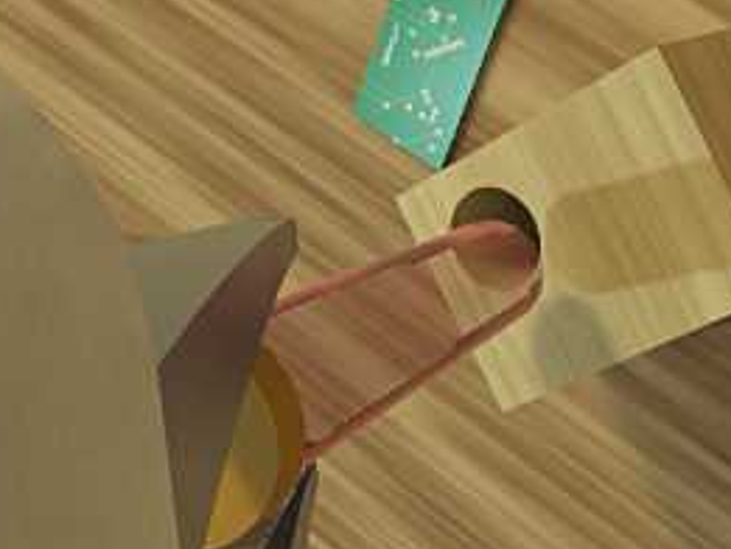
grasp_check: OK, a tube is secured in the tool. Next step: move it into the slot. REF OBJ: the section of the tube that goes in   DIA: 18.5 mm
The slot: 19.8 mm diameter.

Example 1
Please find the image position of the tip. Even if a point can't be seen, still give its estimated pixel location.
(492, 272)
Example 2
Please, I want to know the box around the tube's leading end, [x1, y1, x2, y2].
[447, 224, 539, 319]
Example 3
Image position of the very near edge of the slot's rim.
(535, 220)
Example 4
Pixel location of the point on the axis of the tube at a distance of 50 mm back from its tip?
(380, 331)
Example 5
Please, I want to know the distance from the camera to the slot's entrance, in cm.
23.9 cm
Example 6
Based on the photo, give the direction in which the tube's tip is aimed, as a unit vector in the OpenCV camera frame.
[0.19, -0.16, 0.97]
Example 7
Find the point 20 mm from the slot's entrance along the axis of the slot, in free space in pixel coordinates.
(432, 266)
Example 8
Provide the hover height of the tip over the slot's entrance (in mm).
14 mm
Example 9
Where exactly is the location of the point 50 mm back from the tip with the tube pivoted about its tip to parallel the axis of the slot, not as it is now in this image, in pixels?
(300, 363)
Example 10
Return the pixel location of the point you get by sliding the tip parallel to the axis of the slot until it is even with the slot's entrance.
(534, 252)
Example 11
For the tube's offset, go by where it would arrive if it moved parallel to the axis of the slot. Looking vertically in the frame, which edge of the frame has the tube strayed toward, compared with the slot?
The bottom edge
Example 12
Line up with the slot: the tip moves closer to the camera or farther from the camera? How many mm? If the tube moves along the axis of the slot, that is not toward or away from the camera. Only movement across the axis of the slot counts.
farther, 7 mm
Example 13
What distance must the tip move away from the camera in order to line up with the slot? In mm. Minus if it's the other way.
7
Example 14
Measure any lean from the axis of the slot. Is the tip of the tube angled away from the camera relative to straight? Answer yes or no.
yes
